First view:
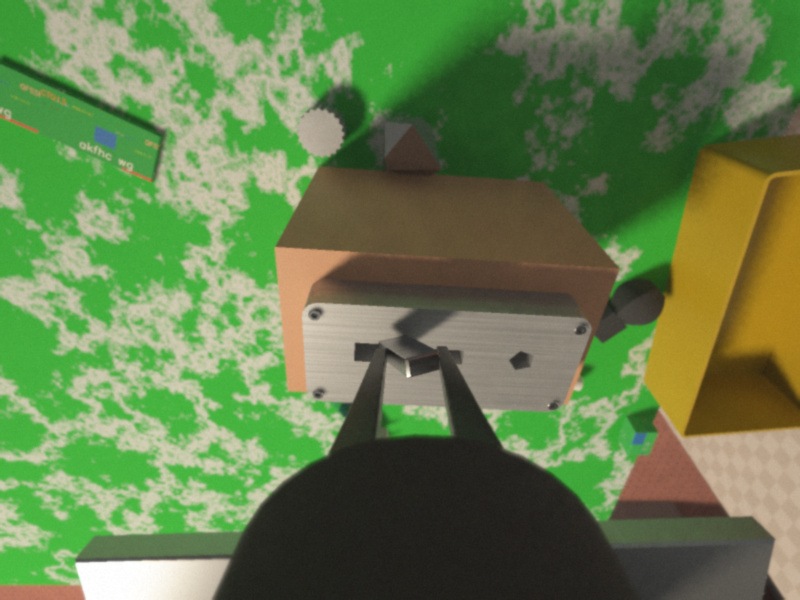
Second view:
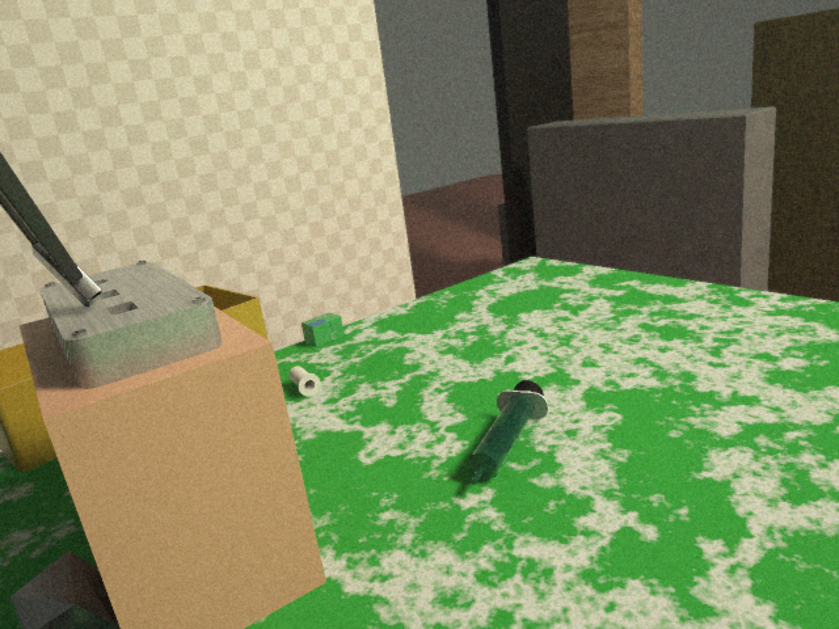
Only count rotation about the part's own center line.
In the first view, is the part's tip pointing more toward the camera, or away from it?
Away

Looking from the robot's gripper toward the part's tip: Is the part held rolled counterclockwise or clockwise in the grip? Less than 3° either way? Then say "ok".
Counterclockwise
